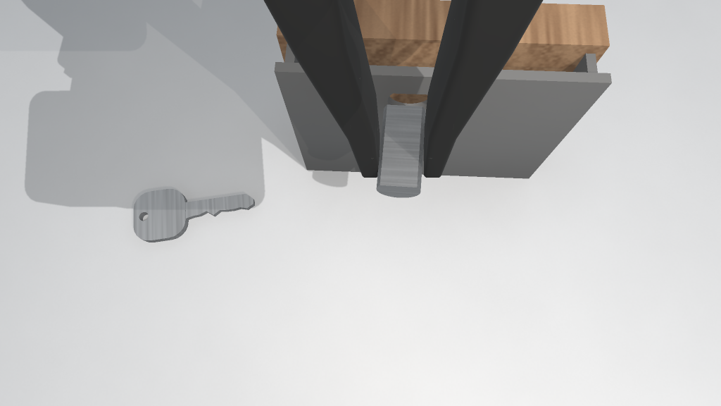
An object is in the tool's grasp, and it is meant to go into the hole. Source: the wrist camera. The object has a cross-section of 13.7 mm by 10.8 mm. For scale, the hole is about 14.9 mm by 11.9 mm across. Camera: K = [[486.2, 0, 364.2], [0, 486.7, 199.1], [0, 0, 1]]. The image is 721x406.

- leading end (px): [404, 111]
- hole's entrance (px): [410, 101]
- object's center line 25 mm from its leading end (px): [398, 183]
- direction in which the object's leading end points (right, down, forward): [0.10, -0.95, 0.31]
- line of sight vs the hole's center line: 60.1 degrees
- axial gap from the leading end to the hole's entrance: 3.3 mm
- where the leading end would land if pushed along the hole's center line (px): [404, 102]
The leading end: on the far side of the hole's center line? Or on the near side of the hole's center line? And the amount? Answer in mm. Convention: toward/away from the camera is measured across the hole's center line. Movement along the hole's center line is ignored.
far side, 0.9 mm
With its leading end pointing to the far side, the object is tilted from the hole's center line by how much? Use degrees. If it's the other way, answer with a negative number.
-0.2
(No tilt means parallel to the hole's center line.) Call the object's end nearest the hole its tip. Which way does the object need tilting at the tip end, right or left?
Left
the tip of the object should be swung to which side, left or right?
left
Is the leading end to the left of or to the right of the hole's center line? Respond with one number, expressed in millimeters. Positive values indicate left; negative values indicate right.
1.8
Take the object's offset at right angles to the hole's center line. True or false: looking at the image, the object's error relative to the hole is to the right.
False
